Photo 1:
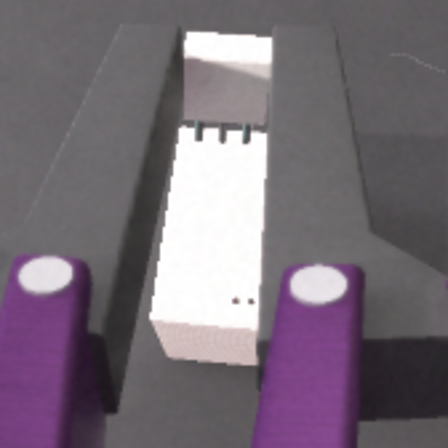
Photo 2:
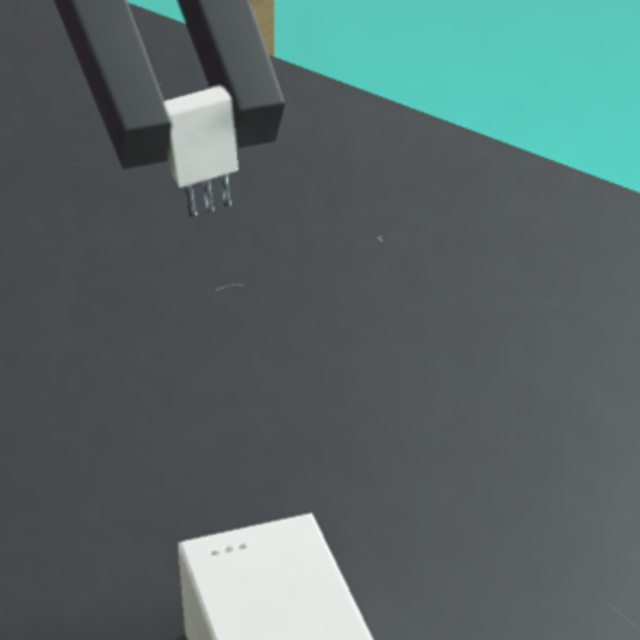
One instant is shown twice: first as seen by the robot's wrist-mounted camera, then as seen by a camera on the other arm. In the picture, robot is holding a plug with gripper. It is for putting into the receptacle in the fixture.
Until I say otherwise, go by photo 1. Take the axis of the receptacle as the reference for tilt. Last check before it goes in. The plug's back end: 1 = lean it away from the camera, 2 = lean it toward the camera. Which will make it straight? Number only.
2
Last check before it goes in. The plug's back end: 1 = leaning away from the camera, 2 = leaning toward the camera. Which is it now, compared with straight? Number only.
1
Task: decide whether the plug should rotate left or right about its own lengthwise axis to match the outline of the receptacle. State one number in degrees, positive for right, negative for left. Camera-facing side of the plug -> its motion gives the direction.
-4
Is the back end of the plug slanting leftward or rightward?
It slants rightward.
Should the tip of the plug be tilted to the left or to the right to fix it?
The tip should be tilted to the right.
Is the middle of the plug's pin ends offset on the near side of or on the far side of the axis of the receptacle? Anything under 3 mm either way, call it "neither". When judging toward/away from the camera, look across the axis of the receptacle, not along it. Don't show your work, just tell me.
near side
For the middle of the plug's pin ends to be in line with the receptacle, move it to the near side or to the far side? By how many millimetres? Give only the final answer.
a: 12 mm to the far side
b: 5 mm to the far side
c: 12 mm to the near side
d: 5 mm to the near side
b
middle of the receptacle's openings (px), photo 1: [251, 301]
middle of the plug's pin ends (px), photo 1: [222, 140]
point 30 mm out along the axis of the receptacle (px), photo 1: [245, 254]
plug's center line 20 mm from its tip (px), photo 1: [228, 58]
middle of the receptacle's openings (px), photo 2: [228, 549]
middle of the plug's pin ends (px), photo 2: [210, 209]
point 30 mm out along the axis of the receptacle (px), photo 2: [224, 454]
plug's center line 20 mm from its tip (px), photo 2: [197, 113]
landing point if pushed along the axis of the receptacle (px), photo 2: [223, 534]
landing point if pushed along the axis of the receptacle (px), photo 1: [248, 321]
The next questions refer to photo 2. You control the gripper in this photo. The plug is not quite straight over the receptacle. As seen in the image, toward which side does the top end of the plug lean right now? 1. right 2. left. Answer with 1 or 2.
2
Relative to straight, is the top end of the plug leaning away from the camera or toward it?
It leans 5 degrees toward the camera.
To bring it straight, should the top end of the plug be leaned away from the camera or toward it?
Lean it 5 degrees away from the camera.
